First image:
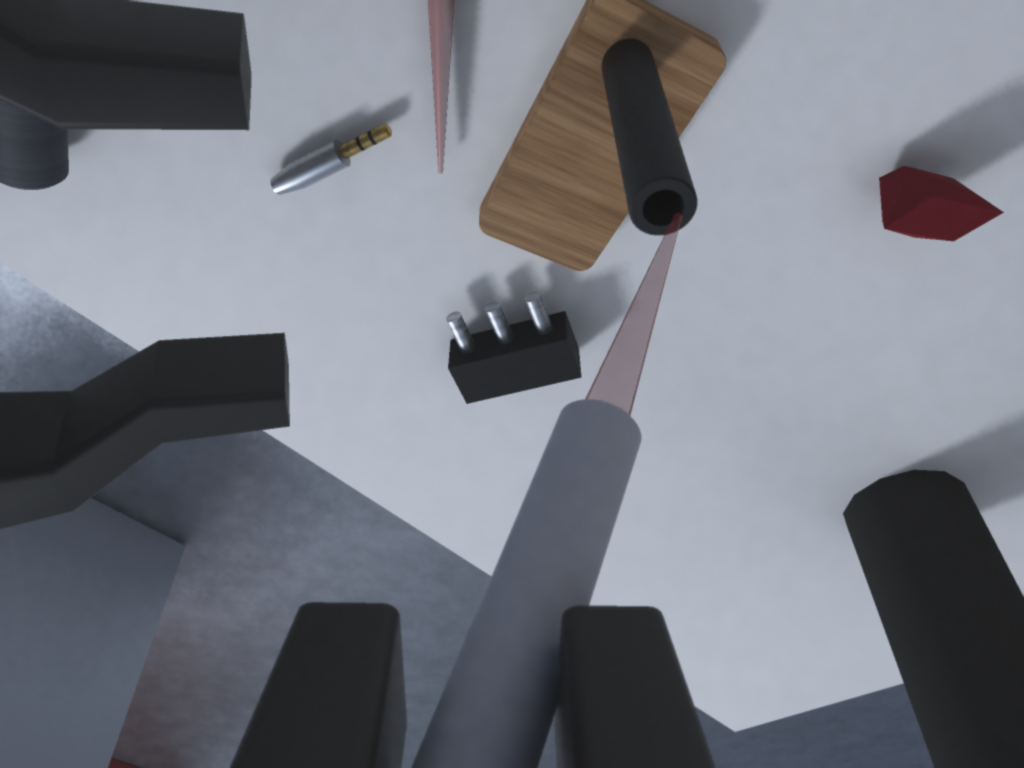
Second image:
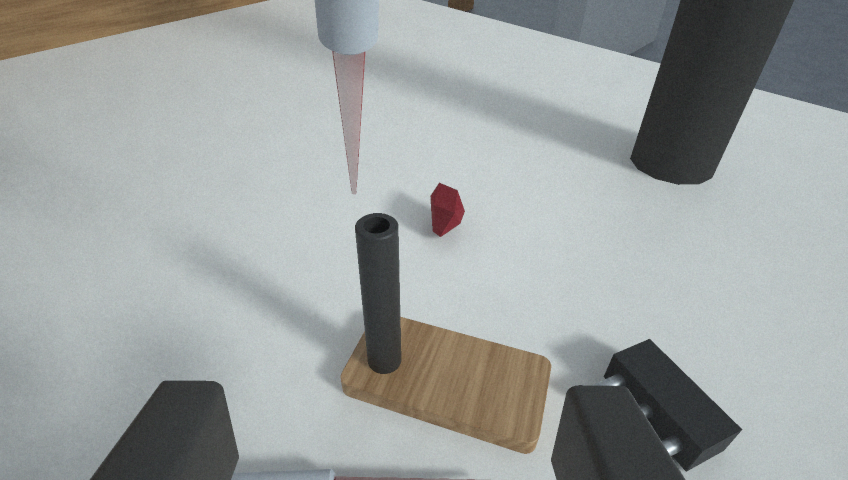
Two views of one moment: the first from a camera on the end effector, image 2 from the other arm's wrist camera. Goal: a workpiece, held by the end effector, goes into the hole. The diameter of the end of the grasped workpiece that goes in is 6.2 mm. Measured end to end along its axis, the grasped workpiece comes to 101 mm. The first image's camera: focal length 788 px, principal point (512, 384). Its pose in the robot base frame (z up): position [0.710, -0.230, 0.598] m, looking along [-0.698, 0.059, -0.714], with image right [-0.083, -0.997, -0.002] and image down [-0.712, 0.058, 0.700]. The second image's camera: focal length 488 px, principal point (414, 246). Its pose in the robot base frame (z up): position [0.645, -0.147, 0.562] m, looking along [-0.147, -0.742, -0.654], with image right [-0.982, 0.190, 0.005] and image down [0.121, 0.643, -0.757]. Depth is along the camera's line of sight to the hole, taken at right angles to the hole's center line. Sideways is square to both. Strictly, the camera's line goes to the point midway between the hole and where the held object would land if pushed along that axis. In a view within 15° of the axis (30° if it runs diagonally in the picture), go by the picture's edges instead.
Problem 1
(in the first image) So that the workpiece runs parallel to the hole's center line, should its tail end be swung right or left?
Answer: right

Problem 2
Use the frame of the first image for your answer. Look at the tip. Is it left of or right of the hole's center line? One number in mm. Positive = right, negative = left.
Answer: +2

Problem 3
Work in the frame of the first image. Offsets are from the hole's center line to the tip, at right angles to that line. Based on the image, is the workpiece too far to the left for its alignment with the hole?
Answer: No

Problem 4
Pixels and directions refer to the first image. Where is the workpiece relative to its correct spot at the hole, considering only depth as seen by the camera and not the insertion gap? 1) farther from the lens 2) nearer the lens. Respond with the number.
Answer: 2

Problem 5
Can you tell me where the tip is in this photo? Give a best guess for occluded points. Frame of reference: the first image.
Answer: (678, 216)

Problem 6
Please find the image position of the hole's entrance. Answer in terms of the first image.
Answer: (663, 208)

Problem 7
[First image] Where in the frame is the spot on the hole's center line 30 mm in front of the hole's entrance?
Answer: (691, 320)

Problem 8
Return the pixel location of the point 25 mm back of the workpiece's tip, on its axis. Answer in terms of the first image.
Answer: (640, 317)

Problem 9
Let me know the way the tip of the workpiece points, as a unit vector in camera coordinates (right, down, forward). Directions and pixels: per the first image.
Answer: [0.34, -0.69, 0.64]

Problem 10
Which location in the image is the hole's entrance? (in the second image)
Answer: (376, 225)

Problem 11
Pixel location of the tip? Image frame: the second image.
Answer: (353, 192)

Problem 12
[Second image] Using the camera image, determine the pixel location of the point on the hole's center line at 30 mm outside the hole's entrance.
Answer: (370, 121)

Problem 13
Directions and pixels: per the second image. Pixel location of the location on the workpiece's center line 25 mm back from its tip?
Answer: (351, 121)

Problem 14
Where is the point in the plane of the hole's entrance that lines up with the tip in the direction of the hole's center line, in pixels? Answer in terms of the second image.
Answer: (357, 226)

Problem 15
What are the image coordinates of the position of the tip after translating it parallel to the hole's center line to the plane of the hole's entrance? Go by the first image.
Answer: (668, 180)

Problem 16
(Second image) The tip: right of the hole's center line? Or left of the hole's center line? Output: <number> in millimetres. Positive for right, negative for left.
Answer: -5

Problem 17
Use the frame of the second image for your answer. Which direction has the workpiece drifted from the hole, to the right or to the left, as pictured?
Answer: It has drifted to the left.
